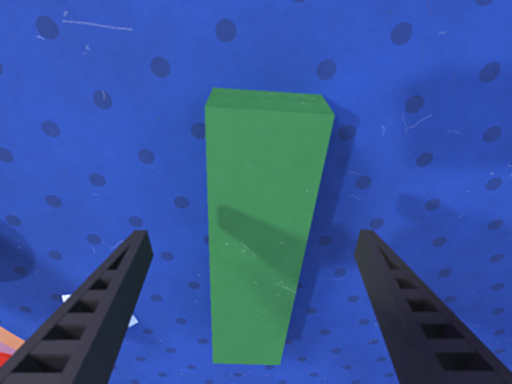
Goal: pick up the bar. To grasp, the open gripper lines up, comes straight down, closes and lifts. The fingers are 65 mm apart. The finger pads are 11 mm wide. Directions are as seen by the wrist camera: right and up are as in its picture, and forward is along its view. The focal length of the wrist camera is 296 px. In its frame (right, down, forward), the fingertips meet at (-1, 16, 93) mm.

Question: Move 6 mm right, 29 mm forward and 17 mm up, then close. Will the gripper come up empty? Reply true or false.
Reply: false

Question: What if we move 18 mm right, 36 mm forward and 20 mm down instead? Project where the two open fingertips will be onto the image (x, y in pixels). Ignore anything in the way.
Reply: (221, 274) and (370, 274)

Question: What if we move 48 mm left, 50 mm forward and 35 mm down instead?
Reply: (87, 298) and (221, 297)

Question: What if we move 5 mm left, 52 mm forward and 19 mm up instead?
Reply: (177, 186) and (310, 186)

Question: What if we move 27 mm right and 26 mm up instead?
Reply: (236, 160) and (441, 160)

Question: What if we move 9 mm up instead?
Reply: (150, 213) and (356, 213)

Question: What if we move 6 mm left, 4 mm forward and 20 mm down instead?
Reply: (137, 302) and (335, 301)
